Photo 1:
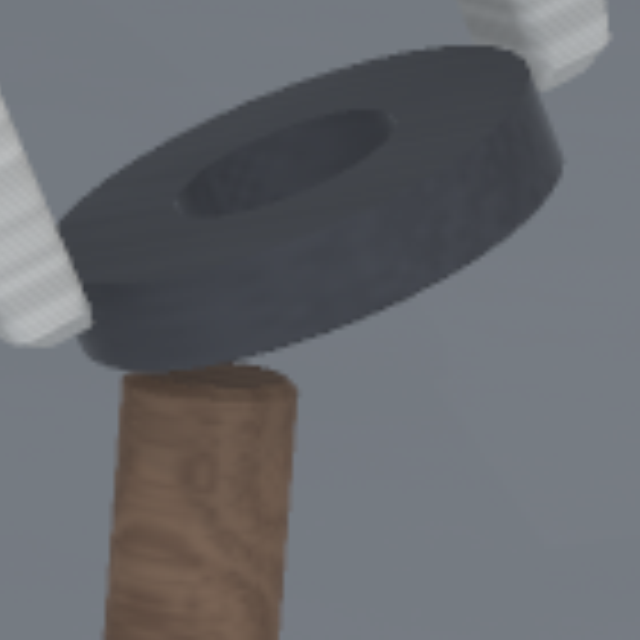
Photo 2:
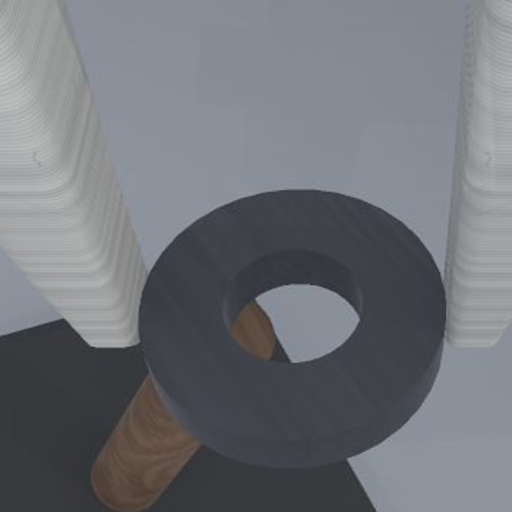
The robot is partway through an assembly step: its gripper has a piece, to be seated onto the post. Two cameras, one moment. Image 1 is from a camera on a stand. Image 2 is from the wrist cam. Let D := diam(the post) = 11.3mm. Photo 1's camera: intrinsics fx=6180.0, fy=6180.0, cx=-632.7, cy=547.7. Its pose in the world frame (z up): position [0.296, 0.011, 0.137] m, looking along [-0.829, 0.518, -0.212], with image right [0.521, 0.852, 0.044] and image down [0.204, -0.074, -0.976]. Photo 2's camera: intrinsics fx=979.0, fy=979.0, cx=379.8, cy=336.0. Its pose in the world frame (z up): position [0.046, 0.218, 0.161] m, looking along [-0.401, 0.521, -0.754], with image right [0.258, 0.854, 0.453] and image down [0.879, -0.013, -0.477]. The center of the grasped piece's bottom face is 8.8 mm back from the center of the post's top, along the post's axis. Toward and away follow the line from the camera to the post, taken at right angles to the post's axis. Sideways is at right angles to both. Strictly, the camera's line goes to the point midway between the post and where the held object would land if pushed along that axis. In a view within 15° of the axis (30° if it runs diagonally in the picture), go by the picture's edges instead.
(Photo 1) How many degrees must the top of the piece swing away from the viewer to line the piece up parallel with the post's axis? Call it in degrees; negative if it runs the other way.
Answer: 10

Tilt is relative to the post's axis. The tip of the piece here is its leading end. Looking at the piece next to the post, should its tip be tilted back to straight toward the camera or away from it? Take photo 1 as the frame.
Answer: Its tip should be tilted back toward the camera.

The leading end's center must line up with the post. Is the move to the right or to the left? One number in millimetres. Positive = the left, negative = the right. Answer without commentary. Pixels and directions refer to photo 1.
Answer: 6.3

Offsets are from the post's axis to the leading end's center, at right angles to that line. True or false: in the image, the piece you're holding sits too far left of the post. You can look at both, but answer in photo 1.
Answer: False

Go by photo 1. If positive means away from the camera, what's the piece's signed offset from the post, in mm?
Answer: -2.7 mm

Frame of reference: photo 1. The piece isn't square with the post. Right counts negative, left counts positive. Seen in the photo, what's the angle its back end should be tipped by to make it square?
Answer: -25°

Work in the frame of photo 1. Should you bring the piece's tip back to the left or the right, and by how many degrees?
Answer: The left, 25°
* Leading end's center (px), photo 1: [320, 251]
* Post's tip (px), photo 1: [210, 373]
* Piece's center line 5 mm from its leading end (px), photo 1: [292, 181]
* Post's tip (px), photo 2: [233, 327]
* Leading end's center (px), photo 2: [297, 337]
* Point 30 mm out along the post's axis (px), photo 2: [340, 175]
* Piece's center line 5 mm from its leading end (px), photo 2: [293, 311]
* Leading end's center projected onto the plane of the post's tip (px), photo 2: [268, 372]
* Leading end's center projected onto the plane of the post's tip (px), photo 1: [309, 388]

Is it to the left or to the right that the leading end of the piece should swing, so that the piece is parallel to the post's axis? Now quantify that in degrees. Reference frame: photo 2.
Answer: 24 degrees left
